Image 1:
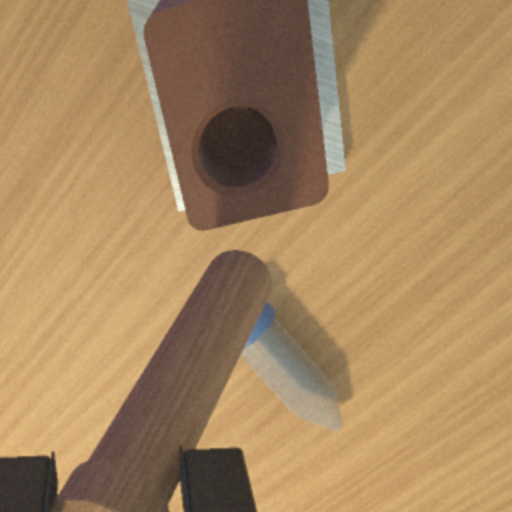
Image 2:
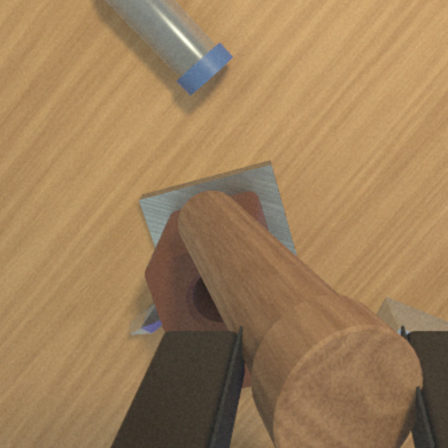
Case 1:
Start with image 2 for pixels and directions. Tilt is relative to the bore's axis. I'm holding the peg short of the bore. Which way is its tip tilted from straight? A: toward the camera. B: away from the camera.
B
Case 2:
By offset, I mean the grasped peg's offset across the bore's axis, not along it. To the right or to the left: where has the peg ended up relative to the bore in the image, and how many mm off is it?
To the left, 8.7 mm
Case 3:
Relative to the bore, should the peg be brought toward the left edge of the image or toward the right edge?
It should be brought toward the right edge.
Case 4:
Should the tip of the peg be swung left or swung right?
It should be swung right.
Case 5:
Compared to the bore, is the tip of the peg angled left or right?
Left.
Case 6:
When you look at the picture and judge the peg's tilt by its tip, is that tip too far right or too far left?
The tip is too far left.
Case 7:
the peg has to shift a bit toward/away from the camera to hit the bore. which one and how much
away, 33.6 mm
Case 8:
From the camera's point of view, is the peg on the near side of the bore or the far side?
The near side.
